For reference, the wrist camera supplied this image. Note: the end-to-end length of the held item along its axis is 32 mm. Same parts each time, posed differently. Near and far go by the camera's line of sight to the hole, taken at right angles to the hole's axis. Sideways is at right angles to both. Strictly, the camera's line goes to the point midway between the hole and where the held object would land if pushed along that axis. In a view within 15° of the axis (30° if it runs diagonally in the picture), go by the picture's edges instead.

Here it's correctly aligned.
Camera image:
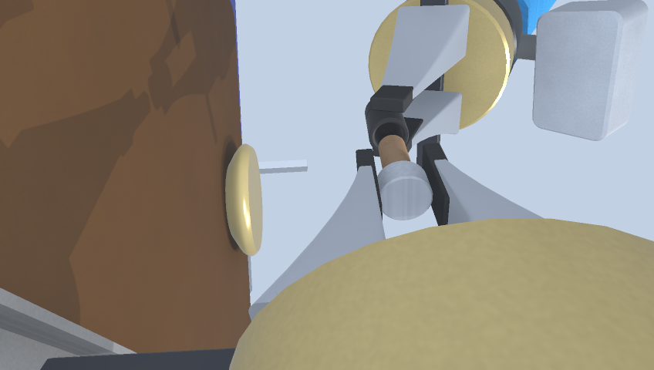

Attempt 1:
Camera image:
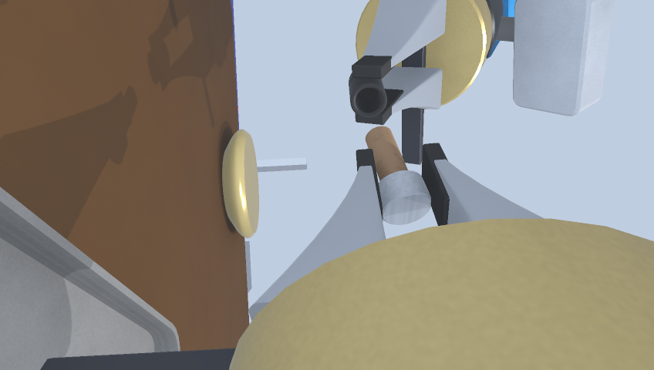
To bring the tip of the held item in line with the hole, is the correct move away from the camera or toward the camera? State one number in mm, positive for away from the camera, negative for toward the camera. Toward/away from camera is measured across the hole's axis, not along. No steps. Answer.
-2.1

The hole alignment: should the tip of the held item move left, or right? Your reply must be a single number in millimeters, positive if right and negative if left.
-0.7

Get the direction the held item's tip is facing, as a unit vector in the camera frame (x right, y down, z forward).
[-0.18, -0.75, 0.63]

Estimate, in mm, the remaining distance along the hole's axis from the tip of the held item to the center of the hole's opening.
25.1 mm

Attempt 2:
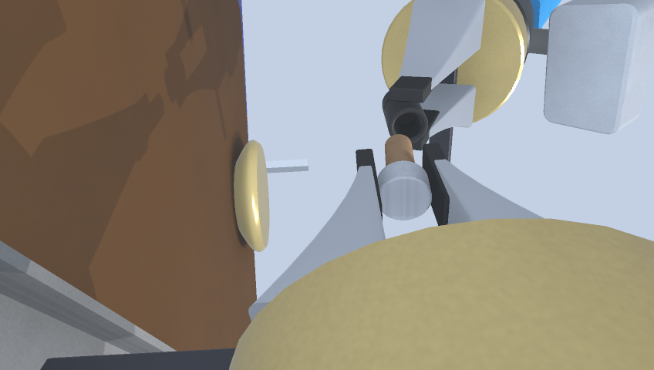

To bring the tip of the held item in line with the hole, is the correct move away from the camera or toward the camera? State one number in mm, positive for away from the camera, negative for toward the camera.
-0.3

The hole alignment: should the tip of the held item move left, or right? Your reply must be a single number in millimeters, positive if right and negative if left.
5.3

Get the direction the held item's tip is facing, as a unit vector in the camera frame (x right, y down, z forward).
[0.09, -0.56, 0.82]

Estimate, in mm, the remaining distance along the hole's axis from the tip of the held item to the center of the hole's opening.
9.3 mm

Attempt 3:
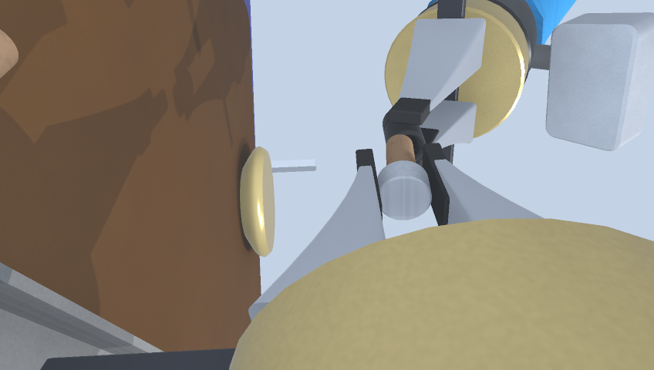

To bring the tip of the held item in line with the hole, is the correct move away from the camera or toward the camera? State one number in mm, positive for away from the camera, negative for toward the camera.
7.0

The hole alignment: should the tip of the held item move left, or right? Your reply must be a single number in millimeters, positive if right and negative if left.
2.2

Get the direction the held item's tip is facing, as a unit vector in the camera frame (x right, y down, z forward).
[0.11, -0.56, 0.82]

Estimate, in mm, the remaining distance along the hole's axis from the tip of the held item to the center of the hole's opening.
8.8 mm

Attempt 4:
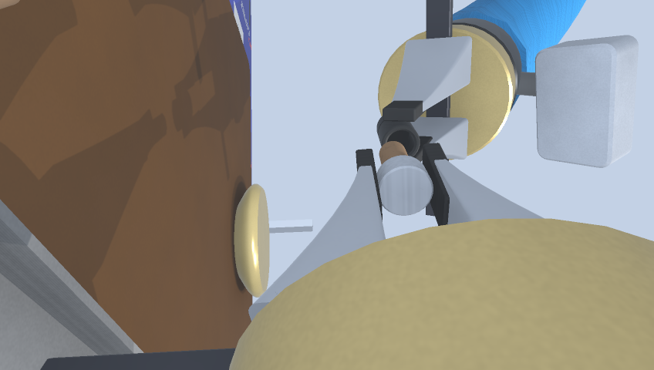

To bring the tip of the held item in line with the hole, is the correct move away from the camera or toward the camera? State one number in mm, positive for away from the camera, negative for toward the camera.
2.5

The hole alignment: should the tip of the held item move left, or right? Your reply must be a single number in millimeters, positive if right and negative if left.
4.0

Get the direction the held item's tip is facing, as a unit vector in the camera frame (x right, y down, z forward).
[0.03, -0.41, 0.91]

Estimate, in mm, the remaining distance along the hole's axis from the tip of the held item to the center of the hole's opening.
11.1 mm

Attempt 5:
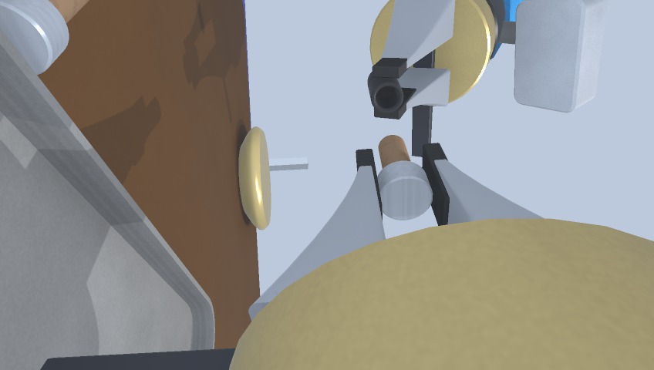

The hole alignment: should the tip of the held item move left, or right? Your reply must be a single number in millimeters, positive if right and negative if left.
3.5

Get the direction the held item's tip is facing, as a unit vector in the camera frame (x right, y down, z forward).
[0.01, -0.55, 0.83]

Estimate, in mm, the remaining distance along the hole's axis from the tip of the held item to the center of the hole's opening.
44.1 mm

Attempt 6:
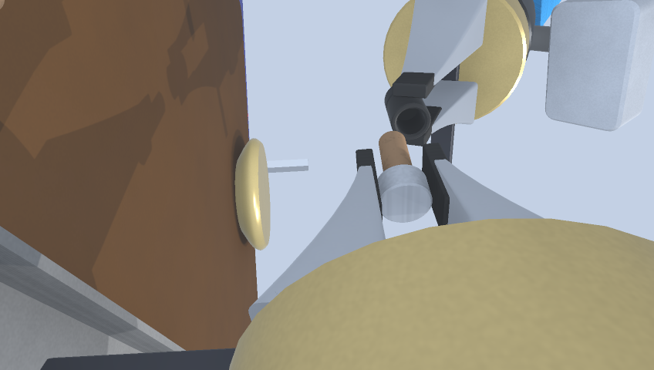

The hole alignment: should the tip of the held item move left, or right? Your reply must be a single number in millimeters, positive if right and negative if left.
8.2

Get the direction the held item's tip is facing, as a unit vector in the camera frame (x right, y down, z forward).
[0.01, -0.64, 0.77]

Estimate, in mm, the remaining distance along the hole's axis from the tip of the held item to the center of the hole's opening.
10.2 mm

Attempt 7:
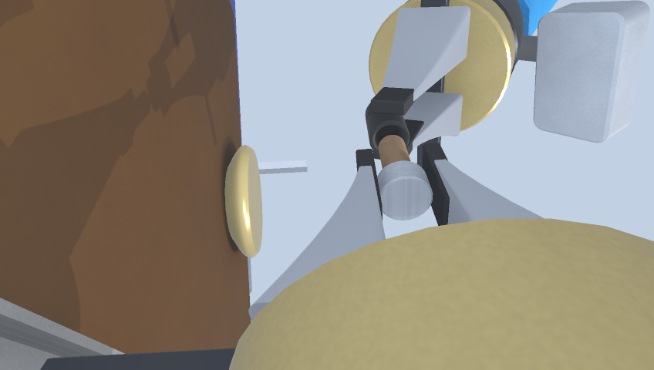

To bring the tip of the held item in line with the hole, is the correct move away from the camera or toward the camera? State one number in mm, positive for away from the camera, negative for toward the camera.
0.3

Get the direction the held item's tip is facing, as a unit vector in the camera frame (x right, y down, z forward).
[0.01, -0.55, 0.83]

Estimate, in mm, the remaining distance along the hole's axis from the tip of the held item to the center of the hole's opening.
4.9 mm
